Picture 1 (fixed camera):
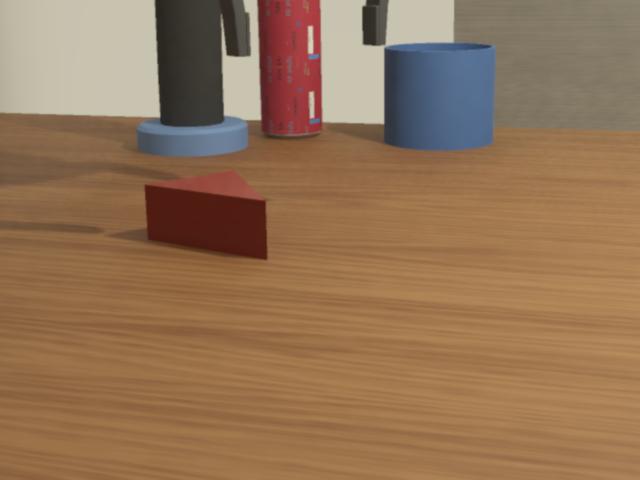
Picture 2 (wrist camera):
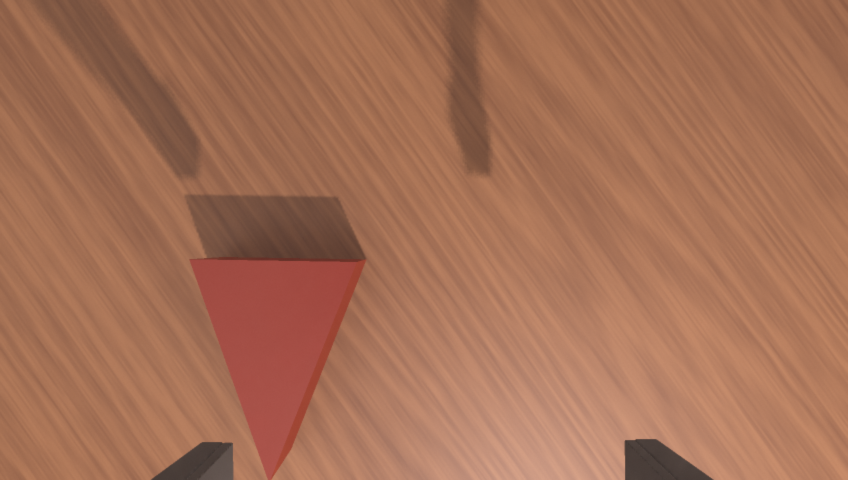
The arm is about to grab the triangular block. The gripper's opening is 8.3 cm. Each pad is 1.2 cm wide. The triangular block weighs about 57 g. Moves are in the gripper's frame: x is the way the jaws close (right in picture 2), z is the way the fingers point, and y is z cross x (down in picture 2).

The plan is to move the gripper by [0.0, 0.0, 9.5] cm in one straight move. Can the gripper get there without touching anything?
No

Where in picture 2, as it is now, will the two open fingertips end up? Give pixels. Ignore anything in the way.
[319, 369] and [536, 368]

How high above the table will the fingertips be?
0.4 cm
